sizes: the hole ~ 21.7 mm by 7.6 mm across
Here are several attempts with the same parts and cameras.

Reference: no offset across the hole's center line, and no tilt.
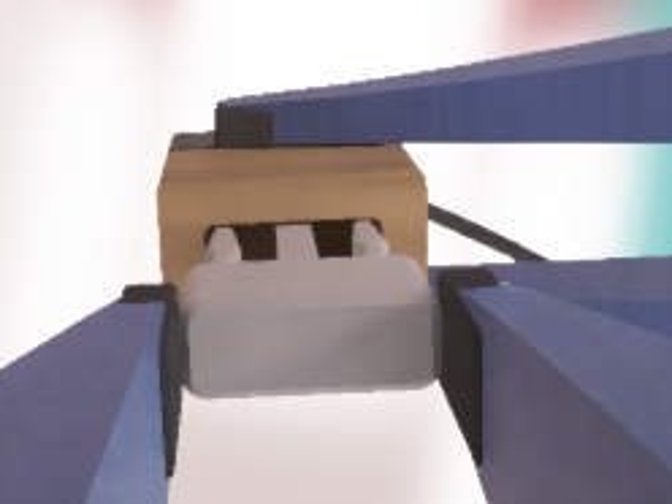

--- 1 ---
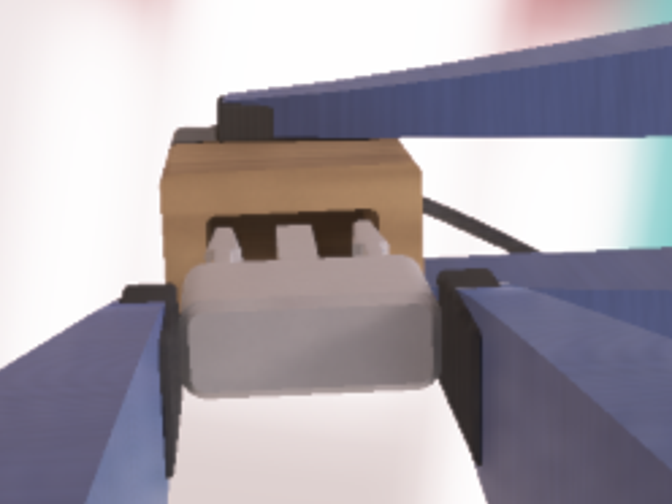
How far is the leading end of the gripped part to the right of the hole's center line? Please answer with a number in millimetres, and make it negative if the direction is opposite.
-0.1
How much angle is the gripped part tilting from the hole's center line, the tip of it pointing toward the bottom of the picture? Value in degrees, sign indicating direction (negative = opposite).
0
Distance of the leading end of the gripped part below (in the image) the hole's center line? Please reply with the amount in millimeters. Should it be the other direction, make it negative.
0.0
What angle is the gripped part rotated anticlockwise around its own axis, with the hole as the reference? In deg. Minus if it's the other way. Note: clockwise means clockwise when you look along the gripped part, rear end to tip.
0
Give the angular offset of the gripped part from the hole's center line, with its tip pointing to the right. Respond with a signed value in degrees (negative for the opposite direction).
0

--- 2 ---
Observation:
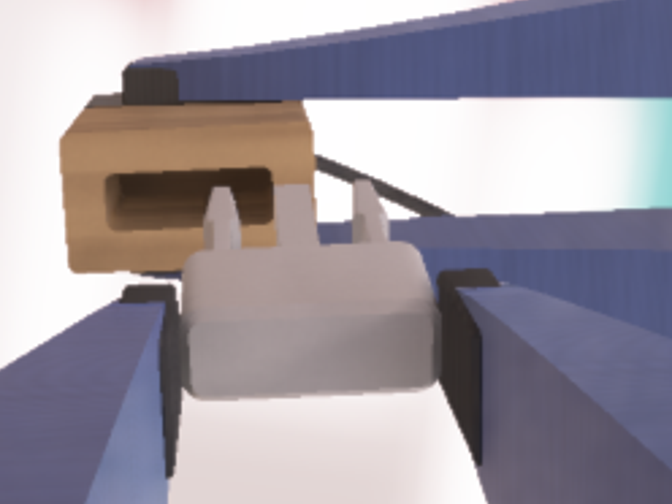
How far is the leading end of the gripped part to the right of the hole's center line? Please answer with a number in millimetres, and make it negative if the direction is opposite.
12.8
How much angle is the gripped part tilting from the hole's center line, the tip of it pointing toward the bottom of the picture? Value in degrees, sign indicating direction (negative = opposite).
-8
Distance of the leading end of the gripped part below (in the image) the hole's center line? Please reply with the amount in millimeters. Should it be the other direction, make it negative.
-1.0
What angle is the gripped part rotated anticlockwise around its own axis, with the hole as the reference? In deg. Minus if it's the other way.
0
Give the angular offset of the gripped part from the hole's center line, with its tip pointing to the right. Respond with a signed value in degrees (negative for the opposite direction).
0

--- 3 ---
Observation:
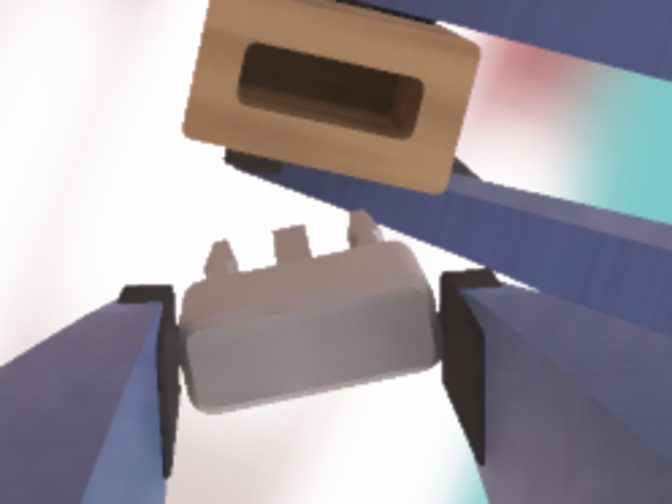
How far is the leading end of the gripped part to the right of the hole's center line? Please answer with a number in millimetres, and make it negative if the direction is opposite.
-4.0
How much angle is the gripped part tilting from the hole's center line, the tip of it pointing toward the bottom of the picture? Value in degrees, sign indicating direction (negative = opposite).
0
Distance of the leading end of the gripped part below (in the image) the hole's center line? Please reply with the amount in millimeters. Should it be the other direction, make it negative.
19.4
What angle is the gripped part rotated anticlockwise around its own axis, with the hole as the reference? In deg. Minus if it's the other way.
25
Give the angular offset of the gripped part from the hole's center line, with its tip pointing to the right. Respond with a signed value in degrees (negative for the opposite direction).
0

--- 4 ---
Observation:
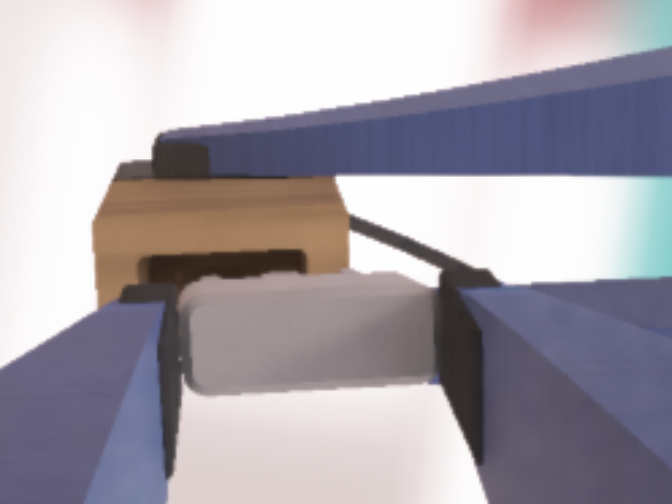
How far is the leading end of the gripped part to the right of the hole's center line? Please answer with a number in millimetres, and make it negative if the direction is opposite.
7.0
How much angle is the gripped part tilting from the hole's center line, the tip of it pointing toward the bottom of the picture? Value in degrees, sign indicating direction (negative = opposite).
9
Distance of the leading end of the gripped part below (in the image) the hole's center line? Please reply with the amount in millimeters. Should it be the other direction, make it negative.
0.3
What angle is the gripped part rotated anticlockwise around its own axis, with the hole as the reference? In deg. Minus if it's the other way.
0
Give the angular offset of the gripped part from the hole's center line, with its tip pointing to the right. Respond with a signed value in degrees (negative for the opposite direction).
-2

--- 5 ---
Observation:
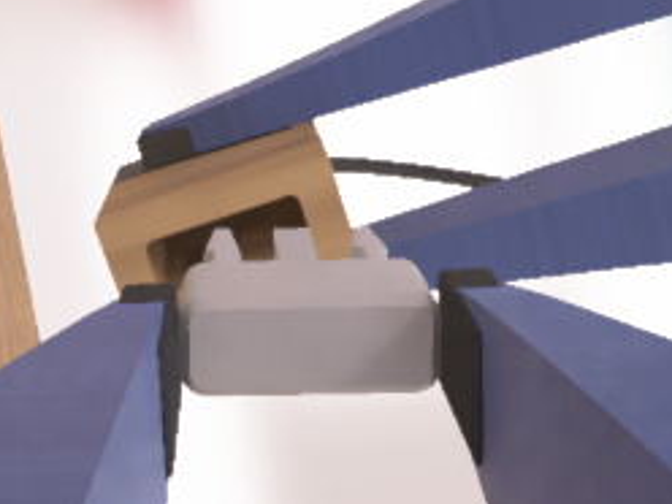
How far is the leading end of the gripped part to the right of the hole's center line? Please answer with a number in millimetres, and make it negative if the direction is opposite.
7.6
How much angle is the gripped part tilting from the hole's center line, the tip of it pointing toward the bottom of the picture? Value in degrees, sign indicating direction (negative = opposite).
0
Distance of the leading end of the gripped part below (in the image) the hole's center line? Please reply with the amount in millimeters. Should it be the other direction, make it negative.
-2.6
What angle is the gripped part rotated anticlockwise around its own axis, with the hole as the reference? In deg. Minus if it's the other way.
-18
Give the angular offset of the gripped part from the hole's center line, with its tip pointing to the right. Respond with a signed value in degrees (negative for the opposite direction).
0

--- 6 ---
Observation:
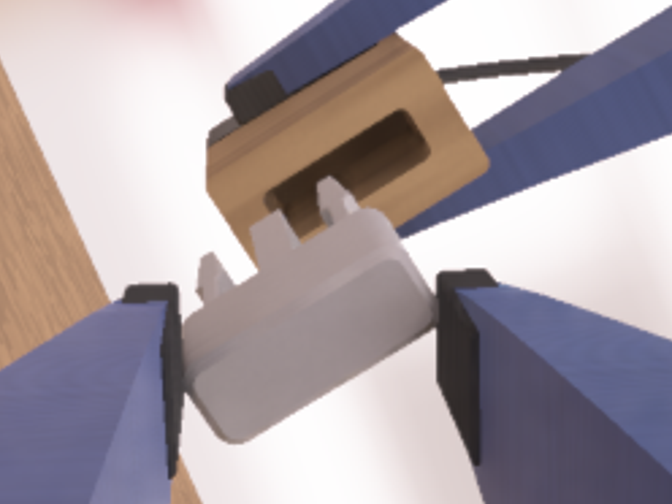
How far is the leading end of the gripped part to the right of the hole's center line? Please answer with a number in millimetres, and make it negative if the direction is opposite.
-9.1
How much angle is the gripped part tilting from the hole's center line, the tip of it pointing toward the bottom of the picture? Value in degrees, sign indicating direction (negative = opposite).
-2
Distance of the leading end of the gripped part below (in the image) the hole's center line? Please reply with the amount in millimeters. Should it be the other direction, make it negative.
5.8
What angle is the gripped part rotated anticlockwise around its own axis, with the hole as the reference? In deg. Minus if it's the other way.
0
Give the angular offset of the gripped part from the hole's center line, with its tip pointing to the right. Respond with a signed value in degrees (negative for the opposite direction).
-2

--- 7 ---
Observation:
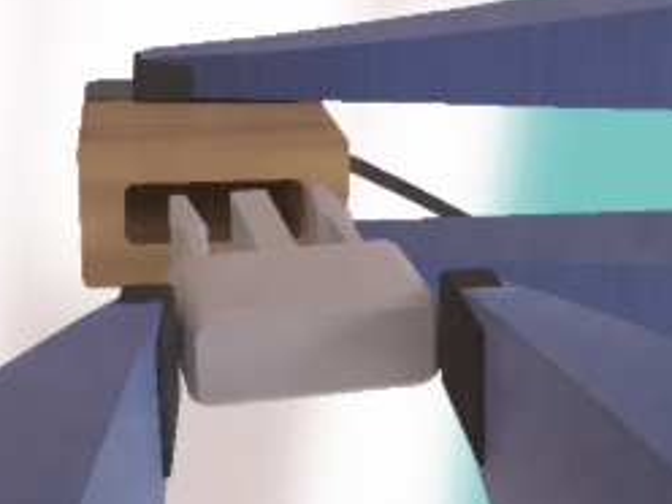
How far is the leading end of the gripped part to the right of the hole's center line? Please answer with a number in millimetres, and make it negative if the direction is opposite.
3.7
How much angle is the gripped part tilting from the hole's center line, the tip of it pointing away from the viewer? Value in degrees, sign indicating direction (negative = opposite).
-5
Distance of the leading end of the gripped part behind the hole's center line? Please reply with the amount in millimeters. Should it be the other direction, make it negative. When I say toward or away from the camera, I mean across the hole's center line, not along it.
1.4
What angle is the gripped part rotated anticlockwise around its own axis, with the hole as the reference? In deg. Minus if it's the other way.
2
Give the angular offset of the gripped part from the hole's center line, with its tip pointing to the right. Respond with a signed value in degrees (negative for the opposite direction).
-3
